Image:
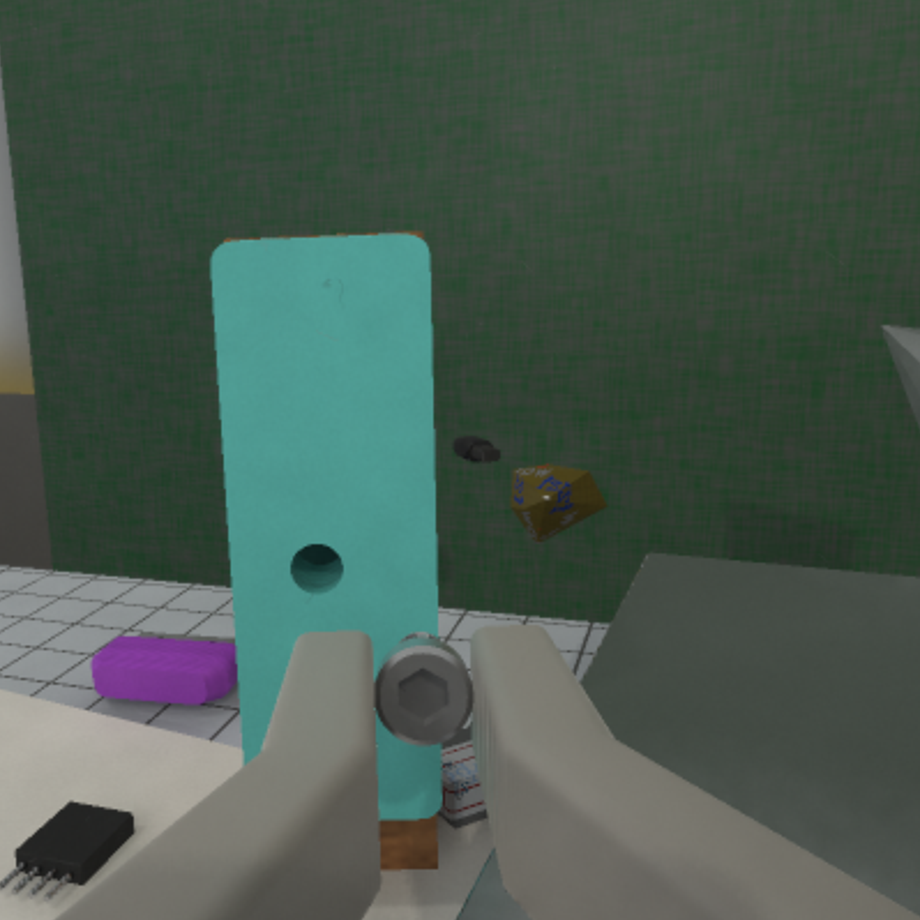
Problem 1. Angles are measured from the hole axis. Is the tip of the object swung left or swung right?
It's swung right.
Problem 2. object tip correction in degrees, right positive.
-2
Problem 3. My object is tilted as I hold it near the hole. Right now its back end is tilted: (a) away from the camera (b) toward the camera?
b
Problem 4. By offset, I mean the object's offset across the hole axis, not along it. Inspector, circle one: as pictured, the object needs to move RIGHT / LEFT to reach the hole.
Left
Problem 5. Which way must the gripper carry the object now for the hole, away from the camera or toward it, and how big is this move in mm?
Toward the camera, 11.0 mm.
